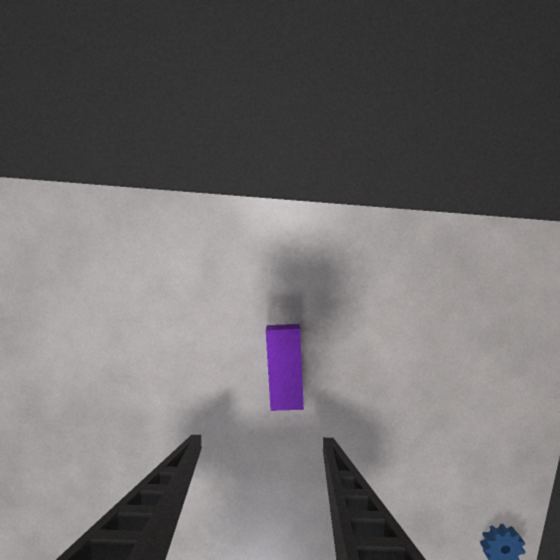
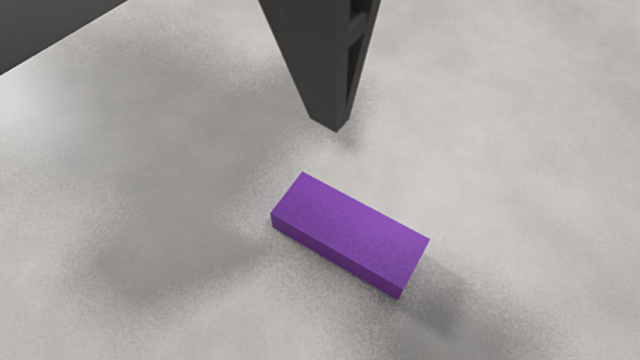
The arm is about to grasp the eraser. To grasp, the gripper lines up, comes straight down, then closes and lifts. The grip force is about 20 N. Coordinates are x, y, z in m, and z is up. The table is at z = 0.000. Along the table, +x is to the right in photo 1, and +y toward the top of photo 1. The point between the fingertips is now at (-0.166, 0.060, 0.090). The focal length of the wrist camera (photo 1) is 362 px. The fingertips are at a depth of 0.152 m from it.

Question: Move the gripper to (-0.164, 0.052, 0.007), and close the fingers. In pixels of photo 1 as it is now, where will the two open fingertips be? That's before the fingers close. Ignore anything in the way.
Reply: (236, 376) and (314, 377)

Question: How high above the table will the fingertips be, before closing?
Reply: 0.007 m

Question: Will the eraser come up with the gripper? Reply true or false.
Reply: true
